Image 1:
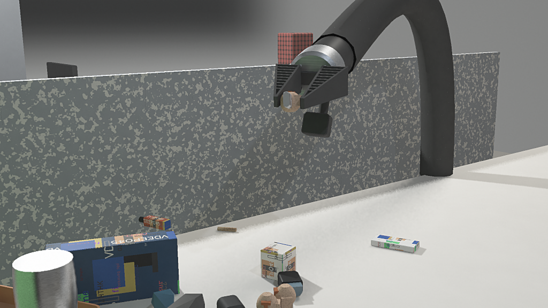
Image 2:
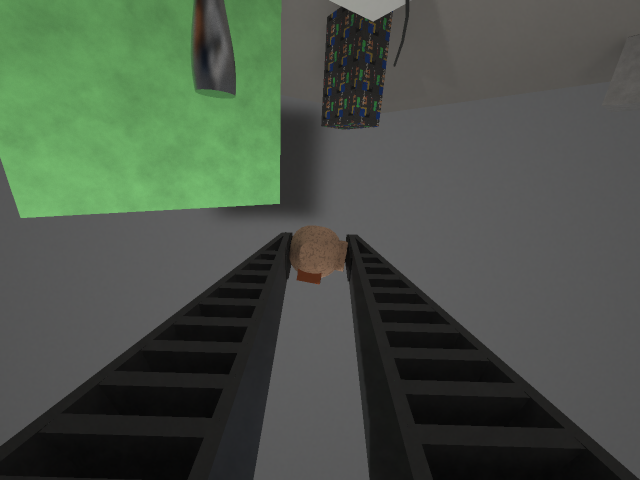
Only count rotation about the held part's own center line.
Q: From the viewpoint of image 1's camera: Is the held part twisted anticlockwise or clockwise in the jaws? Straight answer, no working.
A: anticlockwise
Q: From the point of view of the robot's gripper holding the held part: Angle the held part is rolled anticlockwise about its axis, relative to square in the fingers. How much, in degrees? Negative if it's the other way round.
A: -7
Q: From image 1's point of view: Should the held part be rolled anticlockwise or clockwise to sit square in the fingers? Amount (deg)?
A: 7 degrees clockwise
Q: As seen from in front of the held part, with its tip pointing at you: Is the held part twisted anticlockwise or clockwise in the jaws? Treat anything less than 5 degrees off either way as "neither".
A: anticlockwise
